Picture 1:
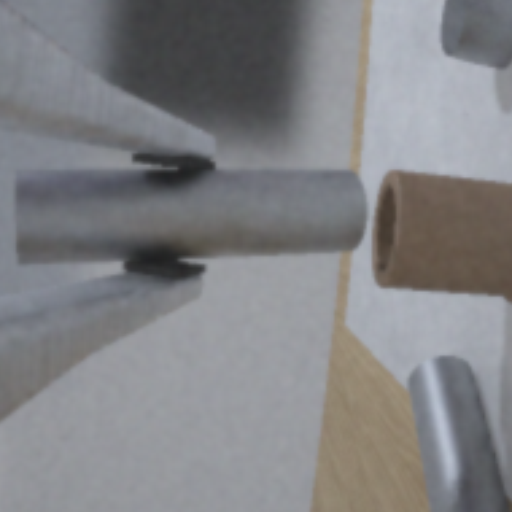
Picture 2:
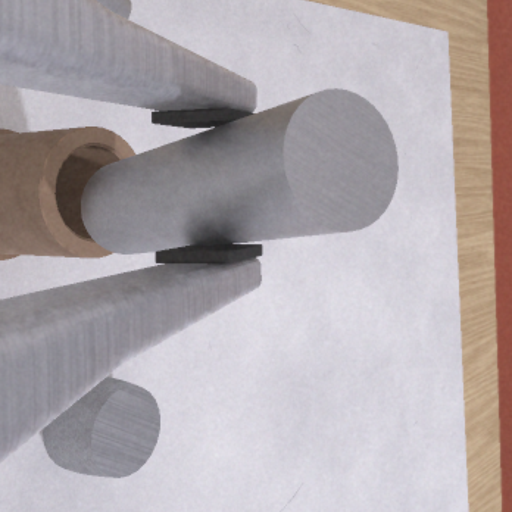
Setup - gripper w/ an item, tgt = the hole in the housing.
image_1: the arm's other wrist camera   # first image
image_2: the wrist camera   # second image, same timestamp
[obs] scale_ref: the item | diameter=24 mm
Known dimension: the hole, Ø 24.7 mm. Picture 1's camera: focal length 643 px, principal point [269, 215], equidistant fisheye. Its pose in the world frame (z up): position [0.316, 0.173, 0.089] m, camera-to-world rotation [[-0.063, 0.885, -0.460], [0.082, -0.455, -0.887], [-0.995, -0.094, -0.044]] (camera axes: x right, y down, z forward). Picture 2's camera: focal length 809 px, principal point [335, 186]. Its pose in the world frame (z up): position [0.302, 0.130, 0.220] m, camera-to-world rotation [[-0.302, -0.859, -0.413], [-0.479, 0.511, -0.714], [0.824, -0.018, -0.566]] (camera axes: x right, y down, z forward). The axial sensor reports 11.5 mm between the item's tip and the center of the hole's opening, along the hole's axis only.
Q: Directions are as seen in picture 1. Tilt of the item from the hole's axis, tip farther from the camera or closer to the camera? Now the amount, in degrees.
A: farther, 18 degrees

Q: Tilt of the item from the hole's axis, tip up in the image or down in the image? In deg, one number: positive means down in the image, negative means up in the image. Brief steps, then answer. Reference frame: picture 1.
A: Tip at [347, 210]
50 mm back along its center line: [177, 213]
If it were straight, that would be at [175, 194]
The difference has a component of 19.2 px down in the image
At about 3.63 px/mm, that's 19.2 / 3.63 = 5.3 mm
Its tail end leans asin(5.3 / 50) = 6° that way, so its tip points up in the image
So: -6

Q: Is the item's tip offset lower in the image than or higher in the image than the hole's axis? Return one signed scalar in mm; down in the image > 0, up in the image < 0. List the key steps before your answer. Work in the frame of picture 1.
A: Tip at [347, 210], hole at [384, 228]
Gap along the axis ≈ 11.5 mm
Pushed straight in, it lands at [385, 214]
Its miss has a component of 14.1 px up in the image
Scale that way ≈ 3.41 px/mm
Offset = 14.1 / 3.41 = 4.1 mm
So: -4.1
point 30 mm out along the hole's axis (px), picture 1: [282, 218]
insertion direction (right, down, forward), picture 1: [0.99, 0.09, 0.04]
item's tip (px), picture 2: [126, 207]
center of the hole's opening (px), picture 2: [97, 192]
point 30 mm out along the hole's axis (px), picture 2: [178, 190]
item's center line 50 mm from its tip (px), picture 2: [221, 186]
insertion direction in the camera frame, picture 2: [-0.82, 0.02, 0.57]
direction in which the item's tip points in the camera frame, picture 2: [-0.60, 0.11, 0.79]
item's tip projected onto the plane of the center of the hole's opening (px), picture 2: [97, 207]

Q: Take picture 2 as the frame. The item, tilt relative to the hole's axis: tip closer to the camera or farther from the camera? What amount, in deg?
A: farther, 19 degrees

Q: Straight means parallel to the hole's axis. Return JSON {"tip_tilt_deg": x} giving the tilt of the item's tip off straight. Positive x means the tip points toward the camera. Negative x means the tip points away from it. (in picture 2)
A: {"tip_tilt_deg": -19}
